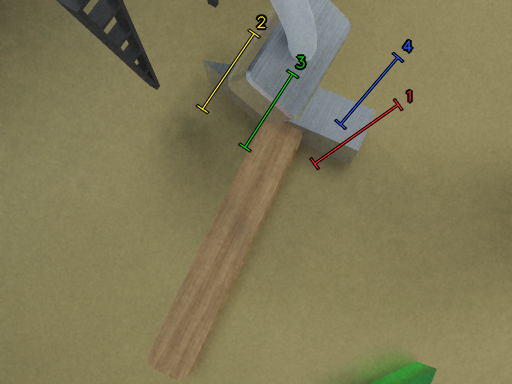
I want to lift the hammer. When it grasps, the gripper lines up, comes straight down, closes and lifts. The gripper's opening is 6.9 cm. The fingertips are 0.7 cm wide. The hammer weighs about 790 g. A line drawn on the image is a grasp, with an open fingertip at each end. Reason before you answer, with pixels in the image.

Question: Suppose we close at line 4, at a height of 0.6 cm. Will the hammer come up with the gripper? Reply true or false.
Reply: Open fingertips: (340, 124) and (397, 57)
Way in: a finger hits the hammer at (346, 117).
Answer: false
